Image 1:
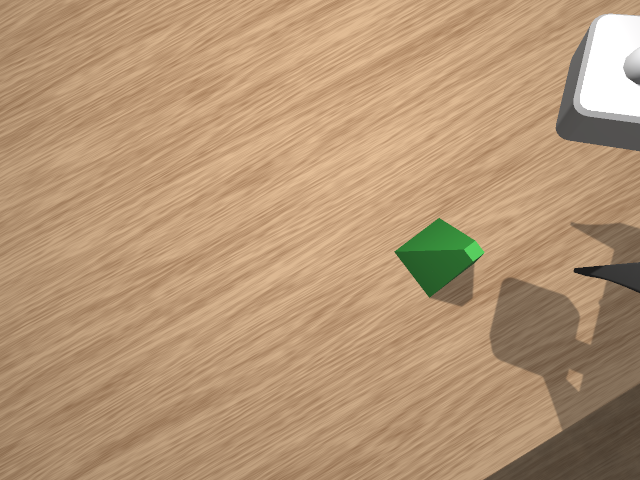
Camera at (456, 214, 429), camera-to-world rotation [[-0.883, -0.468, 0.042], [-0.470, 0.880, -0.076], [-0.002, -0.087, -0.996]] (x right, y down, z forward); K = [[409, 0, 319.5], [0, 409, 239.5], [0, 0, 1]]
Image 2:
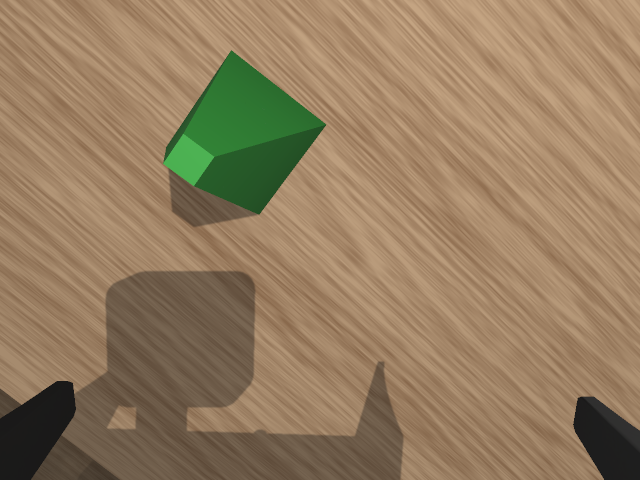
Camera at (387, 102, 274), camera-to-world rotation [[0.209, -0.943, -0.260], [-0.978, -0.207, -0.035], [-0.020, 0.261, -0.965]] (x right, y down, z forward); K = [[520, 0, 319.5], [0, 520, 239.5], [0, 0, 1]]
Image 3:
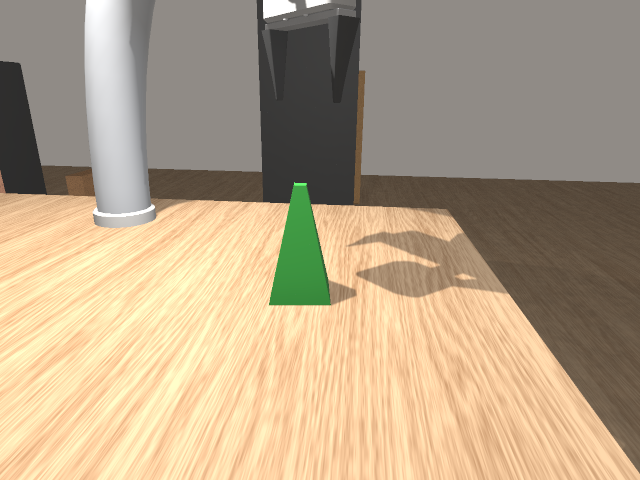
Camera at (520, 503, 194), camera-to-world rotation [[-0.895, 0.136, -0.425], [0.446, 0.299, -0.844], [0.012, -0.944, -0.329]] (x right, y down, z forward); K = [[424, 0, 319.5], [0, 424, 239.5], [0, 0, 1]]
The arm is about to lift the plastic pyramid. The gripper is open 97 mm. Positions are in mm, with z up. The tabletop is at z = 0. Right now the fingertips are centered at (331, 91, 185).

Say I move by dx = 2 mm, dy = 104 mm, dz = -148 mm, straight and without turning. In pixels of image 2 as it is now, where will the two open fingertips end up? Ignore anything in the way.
(2, 171) and (212, 176)

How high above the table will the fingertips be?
38 mm

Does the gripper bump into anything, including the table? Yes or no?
Yes

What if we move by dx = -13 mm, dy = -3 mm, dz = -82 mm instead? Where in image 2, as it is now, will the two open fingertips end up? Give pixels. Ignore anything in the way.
(190, 303) and (465, 310)

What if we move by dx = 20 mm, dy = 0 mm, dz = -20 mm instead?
(124, 270) and (564, 281)

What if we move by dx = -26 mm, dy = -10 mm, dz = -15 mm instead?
(135, 464) and (547, 477)
